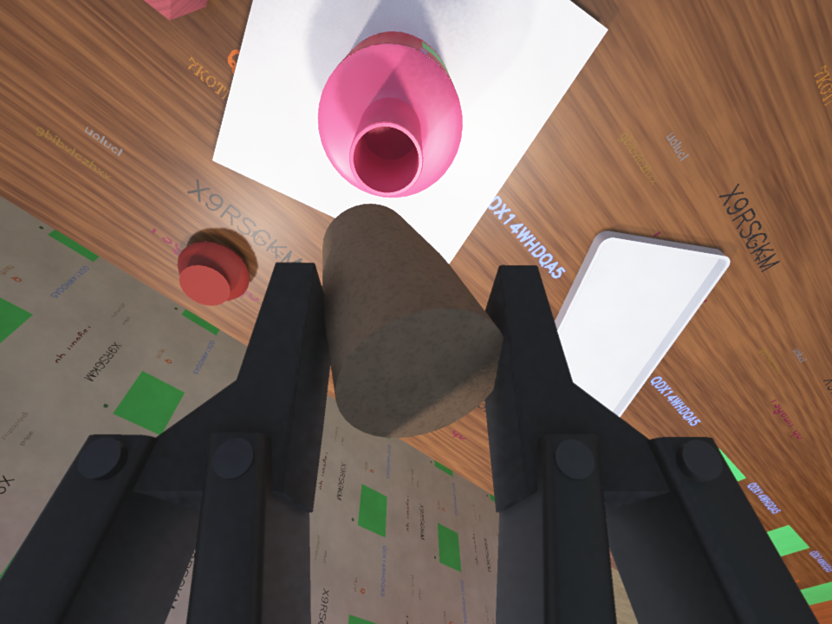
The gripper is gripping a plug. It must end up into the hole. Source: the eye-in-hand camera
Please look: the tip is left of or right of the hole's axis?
Left
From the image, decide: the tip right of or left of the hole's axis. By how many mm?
1.7 mm left
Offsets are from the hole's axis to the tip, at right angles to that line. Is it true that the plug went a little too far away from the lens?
No
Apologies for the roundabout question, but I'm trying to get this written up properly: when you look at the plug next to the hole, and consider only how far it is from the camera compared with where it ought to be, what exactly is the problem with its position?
It's too close to the camera
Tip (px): (367, 245)
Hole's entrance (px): (386, 161)
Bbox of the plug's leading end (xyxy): [322, 203, 409, 282]
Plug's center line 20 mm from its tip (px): (388, 294)
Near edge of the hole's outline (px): (391, 127)
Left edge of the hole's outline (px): (353, 154)
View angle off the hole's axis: 18°
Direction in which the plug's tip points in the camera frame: [-0.29, -0.59, 0.75]
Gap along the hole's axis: 86.1 mm
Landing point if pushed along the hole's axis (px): (385, 138)
